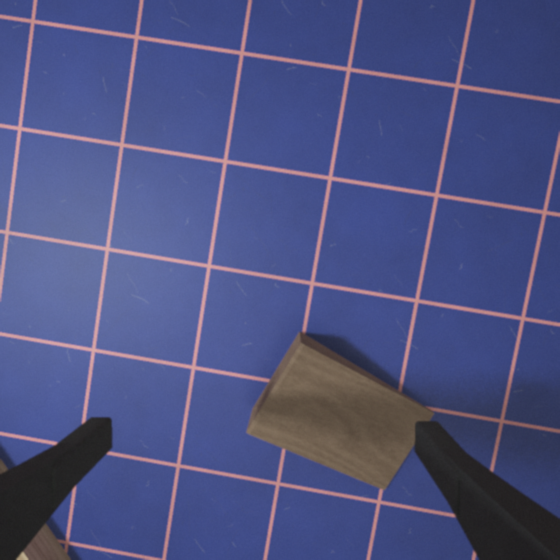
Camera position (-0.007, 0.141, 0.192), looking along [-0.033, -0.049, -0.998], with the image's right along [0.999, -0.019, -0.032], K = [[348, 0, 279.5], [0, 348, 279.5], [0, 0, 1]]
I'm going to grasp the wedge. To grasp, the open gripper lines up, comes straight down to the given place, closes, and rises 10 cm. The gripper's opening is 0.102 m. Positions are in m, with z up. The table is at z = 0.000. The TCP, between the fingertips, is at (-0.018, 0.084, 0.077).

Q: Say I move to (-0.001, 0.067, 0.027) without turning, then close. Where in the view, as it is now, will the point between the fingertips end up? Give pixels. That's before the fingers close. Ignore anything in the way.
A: (307, 416)

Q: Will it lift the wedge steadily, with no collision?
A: No
